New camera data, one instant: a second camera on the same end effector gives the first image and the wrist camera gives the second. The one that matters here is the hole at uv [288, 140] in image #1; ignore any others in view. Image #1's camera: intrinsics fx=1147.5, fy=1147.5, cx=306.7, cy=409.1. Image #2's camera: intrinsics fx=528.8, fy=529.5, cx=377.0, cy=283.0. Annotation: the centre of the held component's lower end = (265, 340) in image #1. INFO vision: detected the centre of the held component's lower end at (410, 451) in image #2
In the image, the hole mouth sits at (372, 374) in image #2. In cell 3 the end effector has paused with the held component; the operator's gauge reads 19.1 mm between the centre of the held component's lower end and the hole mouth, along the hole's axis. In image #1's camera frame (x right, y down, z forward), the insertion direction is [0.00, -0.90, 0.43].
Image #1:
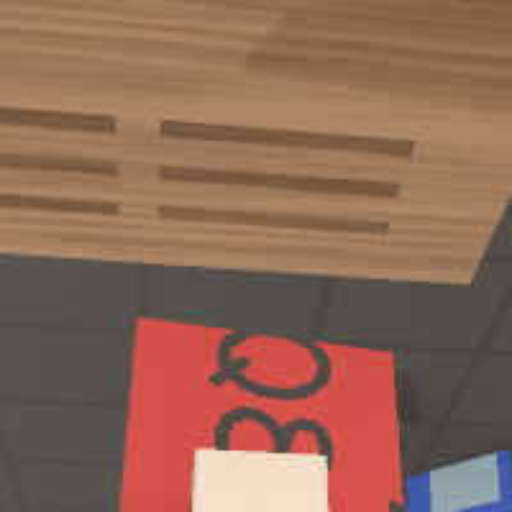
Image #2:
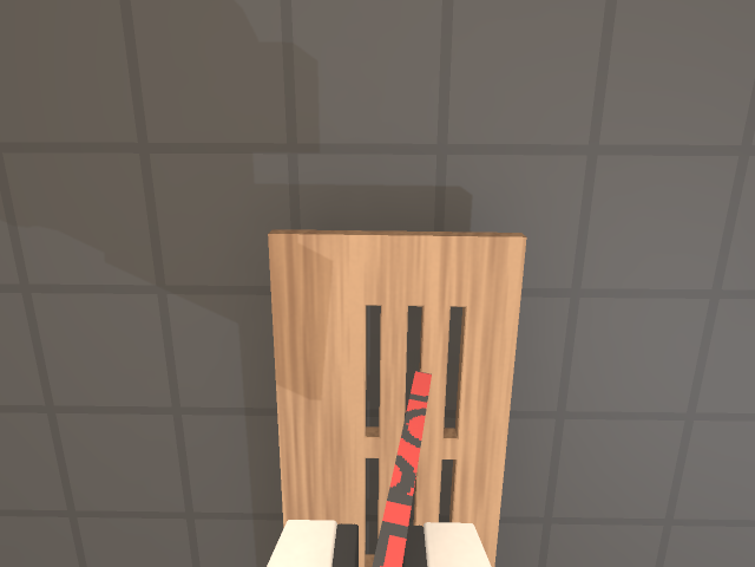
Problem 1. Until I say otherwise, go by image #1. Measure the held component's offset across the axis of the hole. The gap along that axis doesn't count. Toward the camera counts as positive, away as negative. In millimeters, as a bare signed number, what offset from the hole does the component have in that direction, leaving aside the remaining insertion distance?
-5

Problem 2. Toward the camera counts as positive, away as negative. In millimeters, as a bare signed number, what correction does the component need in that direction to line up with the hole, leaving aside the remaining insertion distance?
5

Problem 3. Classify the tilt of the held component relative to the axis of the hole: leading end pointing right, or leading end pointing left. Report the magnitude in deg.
Left, 1°

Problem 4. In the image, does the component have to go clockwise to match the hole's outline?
No.

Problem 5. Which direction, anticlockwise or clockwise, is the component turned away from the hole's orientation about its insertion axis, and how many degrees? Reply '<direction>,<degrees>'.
clockwise,7

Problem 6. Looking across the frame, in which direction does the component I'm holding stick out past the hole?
To the left.

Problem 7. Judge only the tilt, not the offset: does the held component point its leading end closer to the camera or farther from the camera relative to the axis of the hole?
Farther

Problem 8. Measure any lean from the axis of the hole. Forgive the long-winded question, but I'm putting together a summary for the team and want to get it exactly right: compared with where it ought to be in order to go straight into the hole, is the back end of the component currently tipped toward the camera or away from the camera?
Toward
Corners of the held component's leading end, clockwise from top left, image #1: (138, 315), (392, 350), (385, 363), (135, 329)
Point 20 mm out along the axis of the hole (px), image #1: (287, 320)
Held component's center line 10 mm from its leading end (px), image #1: (265, 430)
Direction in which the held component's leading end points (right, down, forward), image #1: [-0.01, -0.82, 0.57]
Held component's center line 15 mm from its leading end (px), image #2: (394, 535)
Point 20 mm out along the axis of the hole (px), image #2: (368, 445)
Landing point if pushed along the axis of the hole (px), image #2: (405, 382)
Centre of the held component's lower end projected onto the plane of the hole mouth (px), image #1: (268, 174)
